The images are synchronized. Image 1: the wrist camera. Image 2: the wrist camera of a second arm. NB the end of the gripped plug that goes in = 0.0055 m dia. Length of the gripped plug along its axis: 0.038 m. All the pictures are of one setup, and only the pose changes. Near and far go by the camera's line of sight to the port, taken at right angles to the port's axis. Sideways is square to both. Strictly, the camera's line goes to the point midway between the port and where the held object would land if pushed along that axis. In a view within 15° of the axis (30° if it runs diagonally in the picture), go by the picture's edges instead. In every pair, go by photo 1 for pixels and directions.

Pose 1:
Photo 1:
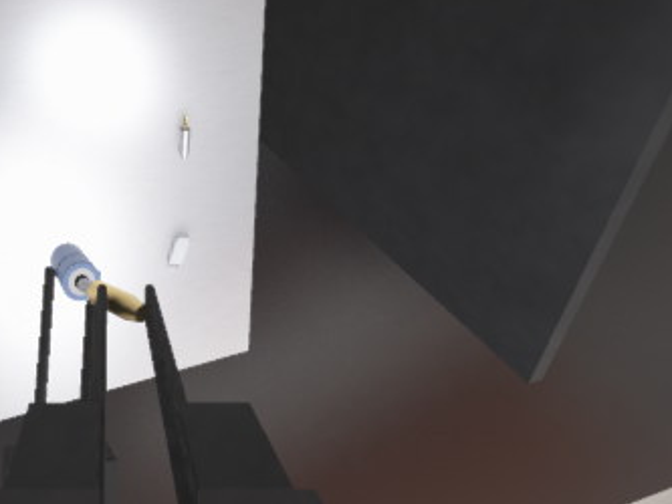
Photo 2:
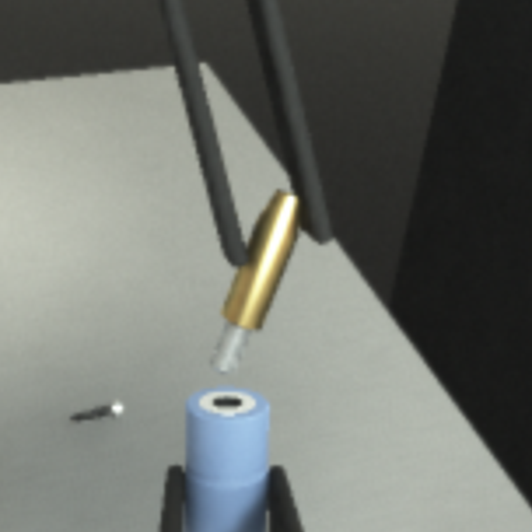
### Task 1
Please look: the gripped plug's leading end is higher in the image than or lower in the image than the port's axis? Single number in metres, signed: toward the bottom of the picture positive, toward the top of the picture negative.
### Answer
-0.001
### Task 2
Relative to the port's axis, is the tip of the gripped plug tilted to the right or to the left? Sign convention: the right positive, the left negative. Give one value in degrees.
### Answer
-20
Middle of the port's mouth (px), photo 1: [81, 281]

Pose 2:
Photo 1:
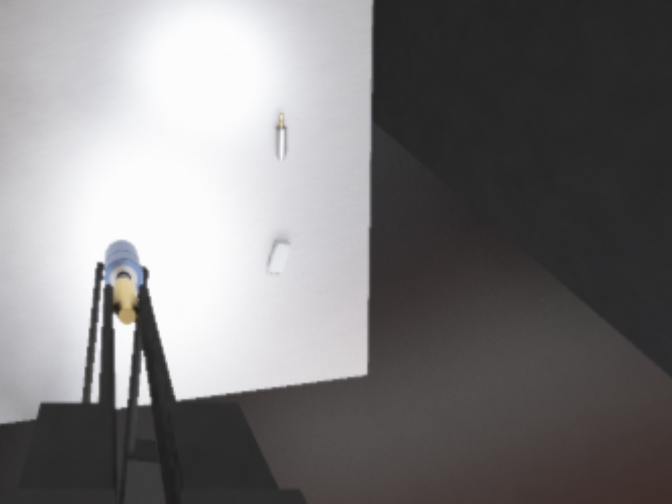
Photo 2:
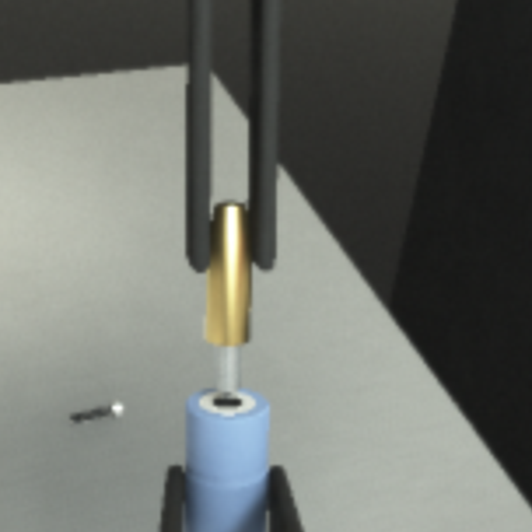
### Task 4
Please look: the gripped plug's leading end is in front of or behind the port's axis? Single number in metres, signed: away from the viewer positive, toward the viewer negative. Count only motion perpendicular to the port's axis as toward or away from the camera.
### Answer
0.000
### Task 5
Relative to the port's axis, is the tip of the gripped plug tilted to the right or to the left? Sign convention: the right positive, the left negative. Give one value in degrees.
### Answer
0
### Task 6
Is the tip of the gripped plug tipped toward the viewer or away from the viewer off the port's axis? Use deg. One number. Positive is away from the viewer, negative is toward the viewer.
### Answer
0
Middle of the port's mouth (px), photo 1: [123, 278]

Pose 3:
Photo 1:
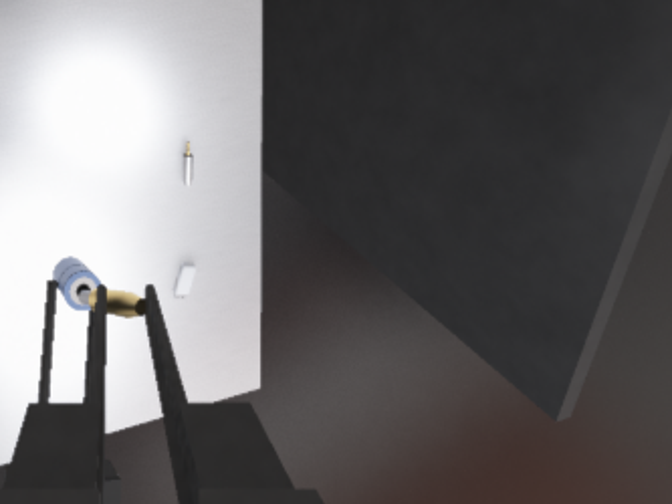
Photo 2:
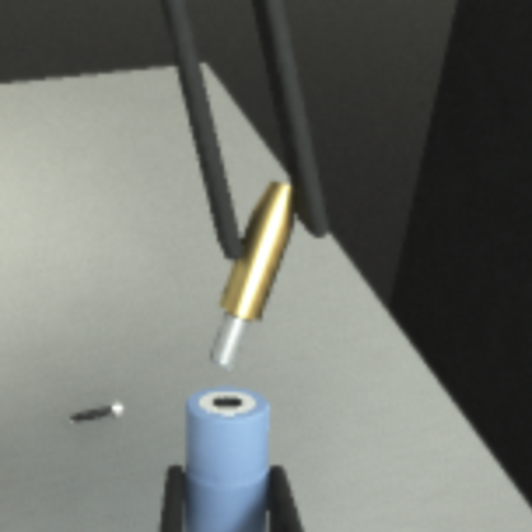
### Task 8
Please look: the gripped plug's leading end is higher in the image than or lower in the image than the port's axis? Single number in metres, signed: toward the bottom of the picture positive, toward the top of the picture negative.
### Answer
0.000
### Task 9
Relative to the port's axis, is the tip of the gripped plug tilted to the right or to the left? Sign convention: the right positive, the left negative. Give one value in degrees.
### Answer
-20
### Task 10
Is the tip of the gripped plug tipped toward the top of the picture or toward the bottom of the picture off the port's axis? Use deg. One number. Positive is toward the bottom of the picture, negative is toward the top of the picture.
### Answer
7
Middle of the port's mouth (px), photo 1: [83, 291]

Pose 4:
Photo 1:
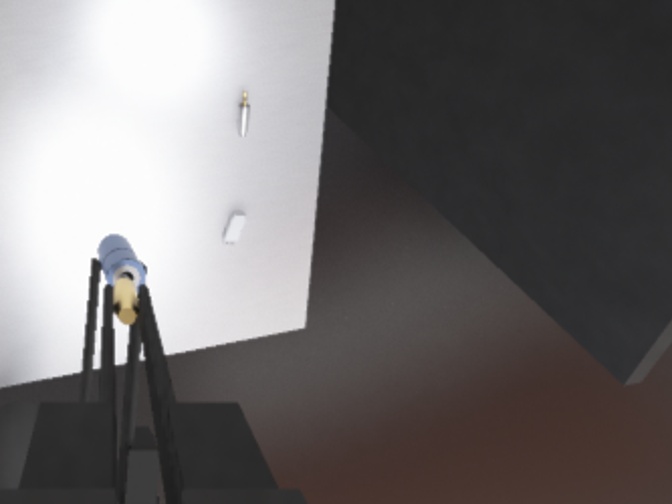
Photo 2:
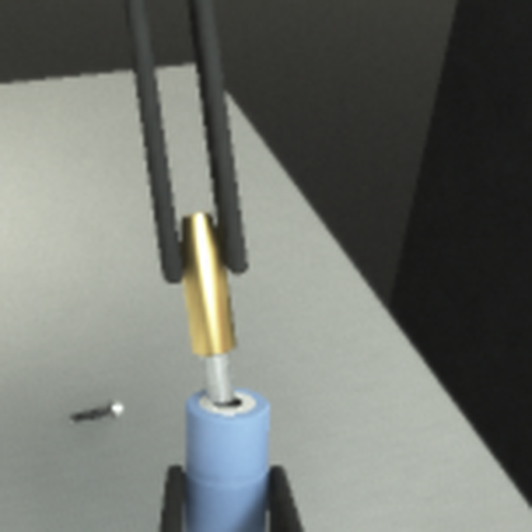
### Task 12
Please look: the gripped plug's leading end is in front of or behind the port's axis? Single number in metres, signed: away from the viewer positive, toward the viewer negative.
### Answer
0.000
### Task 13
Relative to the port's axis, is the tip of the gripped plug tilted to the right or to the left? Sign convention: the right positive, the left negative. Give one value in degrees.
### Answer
5
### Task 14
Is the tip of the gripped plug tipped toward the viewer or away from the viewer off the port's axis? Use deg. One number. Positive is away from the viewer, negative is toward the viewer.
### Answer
7
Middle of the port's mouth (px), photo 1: [126, 278]

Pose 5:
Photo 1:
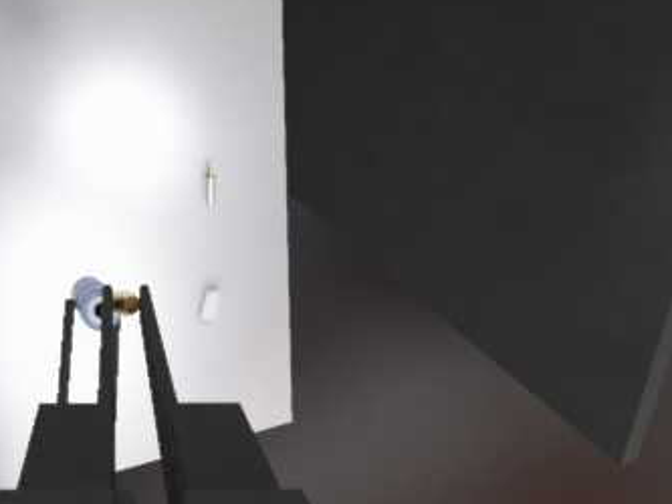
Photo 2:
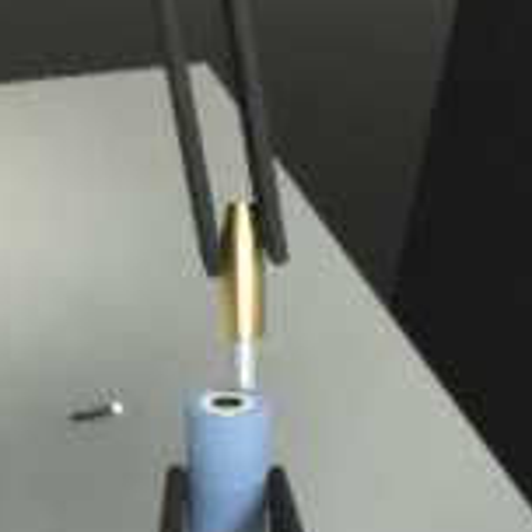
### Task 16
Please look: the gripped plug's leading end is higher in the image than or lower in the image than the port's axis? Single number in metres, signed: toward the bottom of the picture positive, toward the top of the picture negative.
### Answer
-0.004
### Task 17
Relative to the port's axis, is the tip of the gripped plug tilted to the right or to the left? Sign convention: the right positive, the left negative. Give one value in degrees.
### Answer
0
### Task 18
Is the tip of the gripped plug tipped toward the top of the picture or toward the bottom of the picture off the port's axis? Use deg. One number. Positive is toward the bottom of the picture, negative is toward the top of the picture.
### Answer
10
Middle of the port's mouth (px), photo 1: [100, 310]
